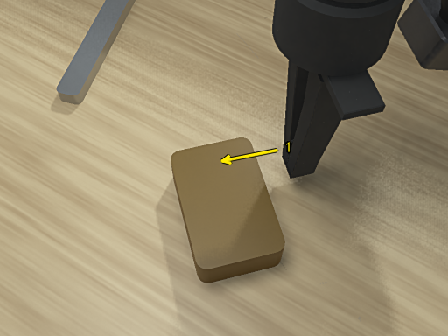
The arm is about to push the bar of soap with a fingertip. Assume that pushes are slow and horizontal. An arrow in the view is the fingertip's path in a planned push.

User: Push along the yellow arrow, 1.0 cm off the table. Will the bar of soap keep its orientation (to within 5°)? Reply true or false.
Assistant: false
